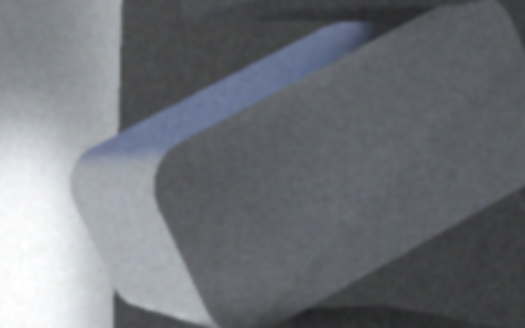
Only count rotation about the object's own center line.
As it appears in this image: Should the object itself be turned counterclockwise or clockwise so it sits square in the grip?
Clockwise
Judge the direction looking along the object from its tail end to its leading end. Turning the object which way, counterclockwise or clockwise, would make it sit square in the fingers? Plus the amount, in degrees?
Clockwise, 26°
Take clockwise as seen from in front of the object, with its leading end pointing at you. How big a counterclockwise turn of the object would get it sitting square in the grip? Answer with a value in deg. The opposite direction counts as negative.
26
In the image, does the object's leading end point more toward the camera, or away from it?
Away
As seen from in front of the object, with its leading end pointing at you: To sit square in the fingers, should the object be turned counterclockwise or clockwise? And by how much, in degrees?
Counterclockwise, 26°
